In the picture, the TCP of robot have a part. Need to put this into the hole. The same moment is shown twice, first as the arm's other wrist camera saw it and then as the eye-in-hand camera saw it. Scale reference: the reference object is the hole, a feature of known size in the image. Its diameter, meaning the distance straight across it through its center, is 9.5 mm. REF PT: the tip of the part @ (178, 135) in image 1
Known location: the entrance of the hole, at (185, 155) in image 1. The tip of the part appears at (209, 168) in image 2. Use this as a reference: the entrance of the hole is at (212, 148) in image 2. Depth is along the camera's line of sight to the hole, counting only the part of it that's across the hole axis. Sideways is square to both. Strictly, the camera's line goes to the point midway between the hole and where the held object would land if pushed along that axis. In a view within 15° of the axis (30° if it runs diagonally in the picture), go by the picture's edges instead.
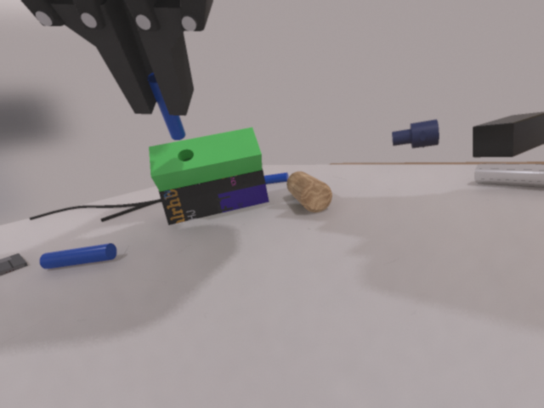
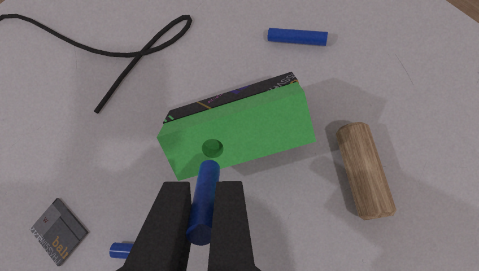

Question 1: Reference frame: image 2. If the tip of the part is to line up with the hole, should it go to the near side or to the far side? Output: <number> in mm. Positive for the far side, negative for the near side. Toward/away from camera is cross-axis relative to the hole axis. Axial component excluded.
0.0
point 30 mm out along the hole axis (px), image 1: (171, 115)
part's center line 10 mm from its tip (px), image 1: (173, 120)
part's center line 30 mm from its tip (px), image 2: (202, 222)
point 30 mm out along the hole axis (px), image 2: (206, 189)
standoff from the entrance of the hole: 16.5 mm
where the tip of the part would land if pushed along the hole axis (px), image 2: (212, 148)
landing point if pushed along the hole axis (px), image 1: (185, 155)
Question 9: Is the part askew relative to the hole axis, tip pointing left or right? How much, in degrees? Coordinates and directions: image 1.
0 deg
